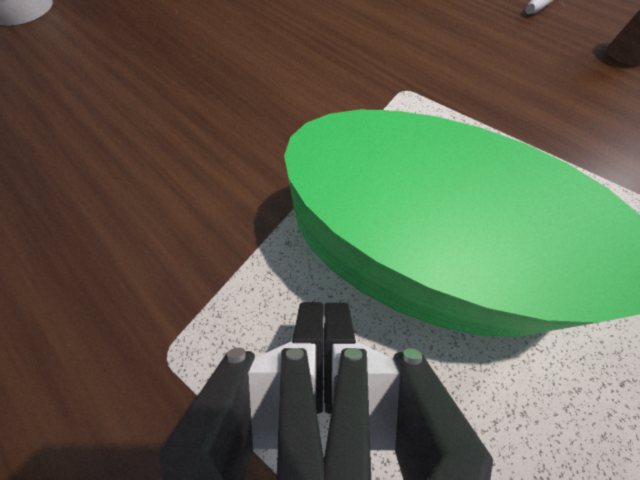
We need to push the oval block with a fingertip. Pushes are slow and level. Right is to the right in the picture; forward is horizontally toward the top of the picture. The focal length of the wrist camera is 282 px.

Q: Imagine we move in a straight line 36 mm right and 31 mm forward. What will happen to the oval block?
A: It slides along with almost no turn.
